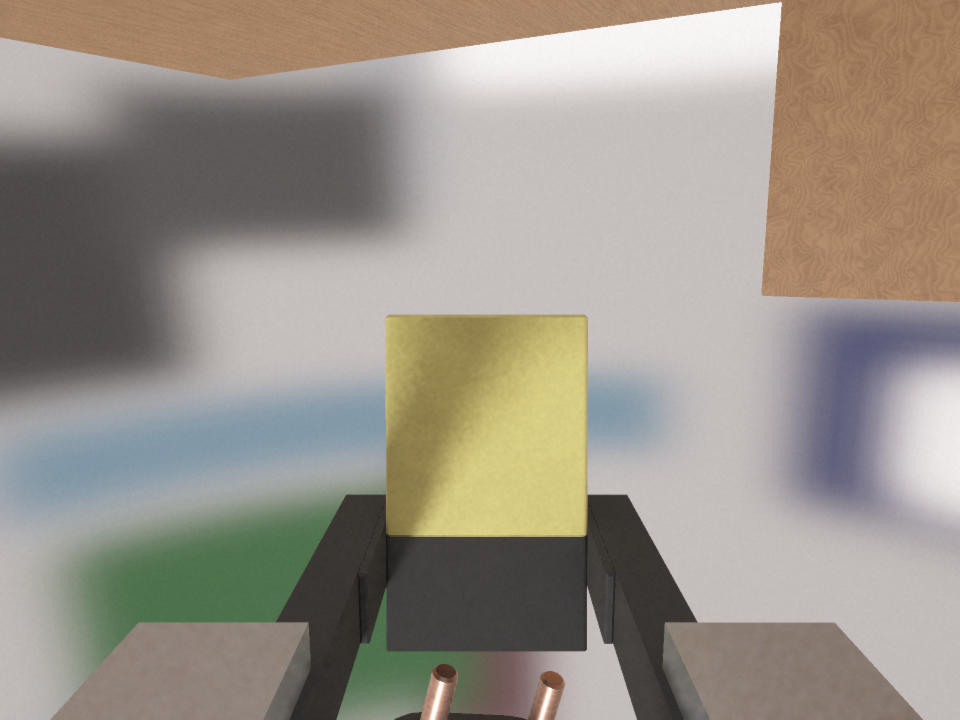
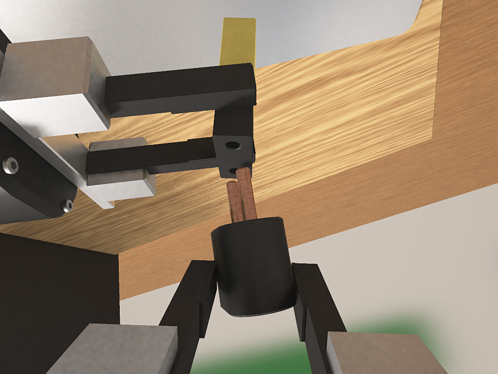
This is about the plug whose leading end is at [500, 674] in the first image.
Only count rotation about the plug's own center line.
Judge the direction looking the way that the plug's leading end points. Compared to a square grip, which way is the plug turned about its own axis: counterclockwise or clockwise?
clockwise
